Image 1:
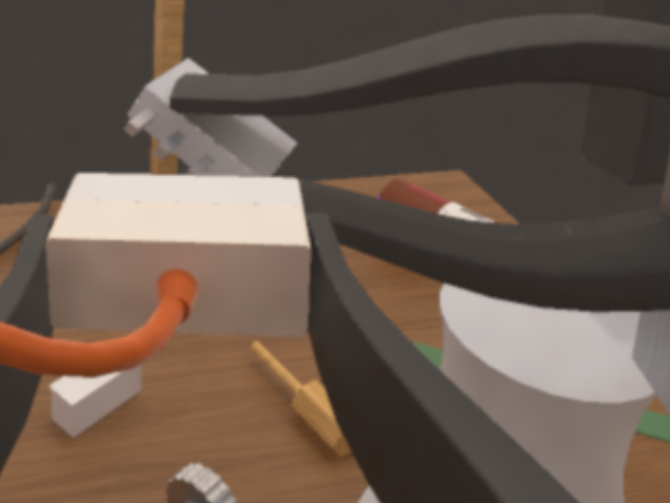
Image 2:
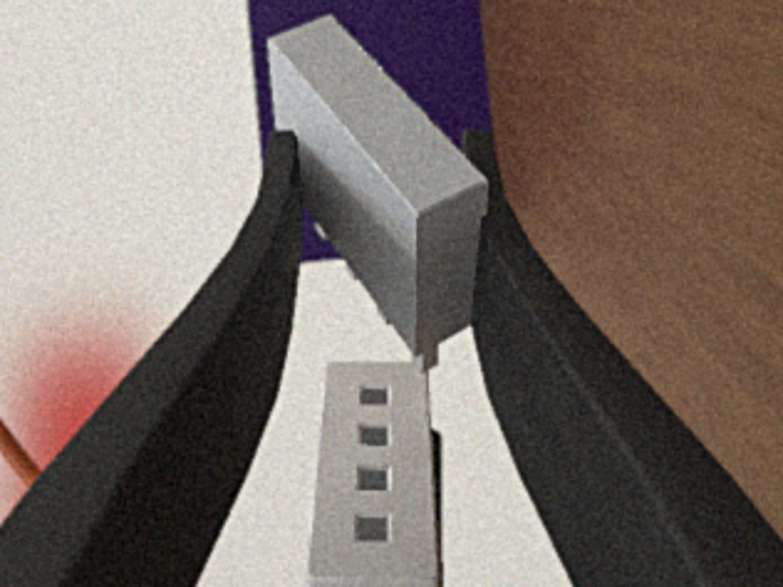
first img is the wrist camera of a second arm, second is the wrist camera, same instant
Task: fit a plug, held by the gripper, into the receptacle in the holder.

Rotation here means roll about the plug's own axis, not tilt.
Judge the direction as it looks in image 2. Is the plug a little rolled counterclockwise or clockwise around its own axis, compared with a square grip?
Counterclockwise

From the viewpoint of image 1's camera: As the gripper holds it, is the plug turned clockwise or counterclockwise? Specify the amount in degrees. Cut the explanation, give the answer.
32 degrees clockwise

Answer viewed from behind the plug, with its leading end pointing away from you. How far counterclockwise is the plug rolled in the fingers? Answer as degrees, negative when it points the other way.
32
